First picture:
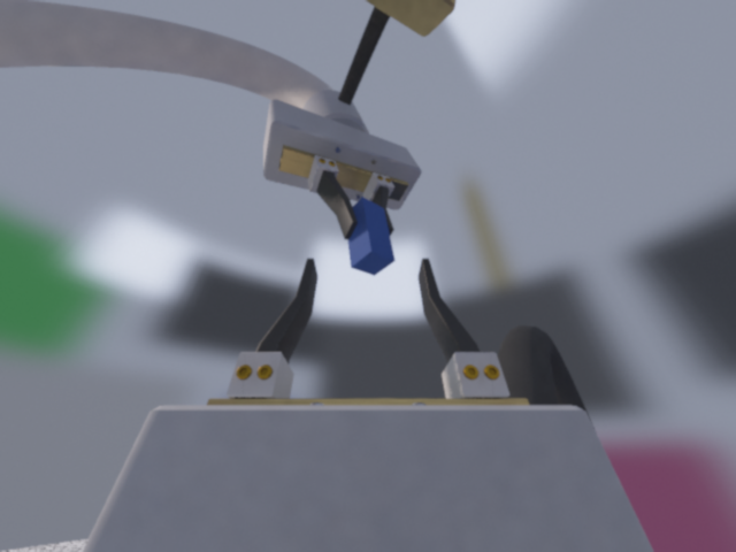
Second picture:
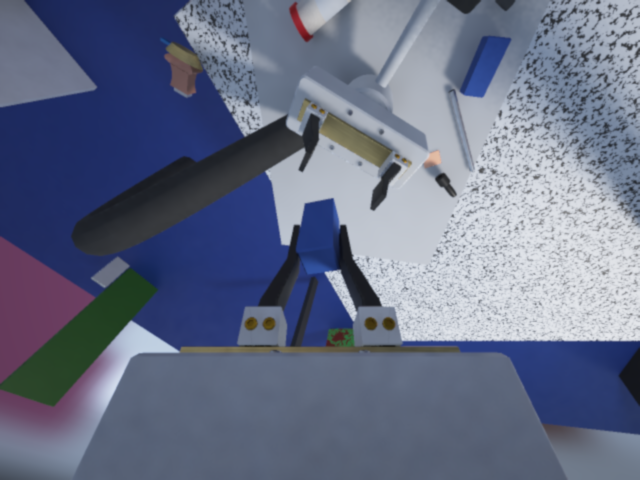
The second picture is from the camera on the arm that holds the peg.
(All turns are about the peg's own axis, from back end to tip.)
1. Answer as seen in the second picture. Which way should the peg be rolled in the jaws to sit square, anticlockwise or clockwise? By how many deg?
Clockwise, 14°

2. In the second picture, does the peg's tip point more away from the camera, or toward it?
Away
